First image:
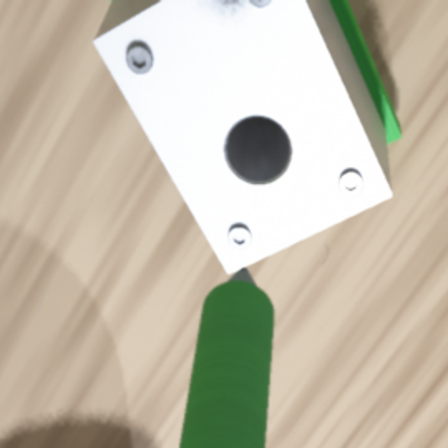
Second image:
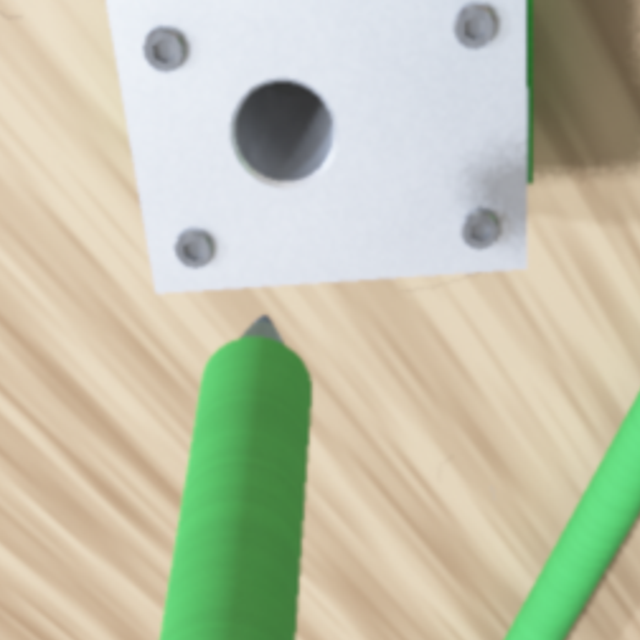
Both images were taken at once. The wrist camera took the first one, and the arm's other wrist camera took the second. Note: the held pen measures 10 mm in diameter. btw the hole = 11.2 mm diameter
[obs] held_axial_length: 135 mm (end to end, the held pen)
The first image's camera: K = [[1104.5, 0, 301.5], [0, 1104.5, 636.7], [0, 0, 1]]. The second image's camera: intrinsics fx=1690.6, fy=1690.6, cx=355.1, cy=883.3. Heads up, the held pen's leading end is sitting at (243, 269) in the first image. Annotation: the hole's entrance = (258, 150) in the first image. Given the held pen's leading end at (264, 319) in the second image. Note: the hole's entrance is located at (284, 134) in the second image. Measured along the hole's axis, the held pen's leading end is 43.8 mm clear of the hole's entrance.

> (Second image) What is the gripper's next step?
It's lined up and straight, so guide it straight in.
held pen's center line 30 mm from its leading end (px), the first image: (230, 382)
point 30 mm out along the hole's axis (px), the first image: (248, 228)
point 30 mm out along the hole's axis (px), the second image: (269, 253)
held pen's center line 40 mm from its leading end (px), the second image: (236, 563)
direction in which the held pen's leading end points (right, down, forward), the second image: [0.02, -0.71, 0.70]
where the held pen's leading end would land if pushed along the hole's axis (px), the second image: (286, 135)
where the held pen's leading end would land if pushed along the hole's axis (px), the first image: (257, 149)
